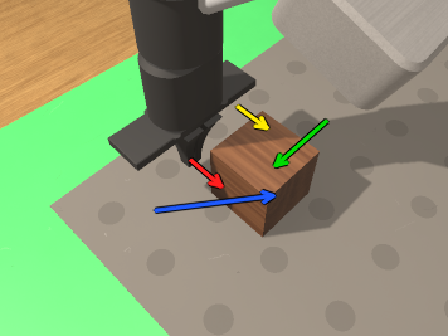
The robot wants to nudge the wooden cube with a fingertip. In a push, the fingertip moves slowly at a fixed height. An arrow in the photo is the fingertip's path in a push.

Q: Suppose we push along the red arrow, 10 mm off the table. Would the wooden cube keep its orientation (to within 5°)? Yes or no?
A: No
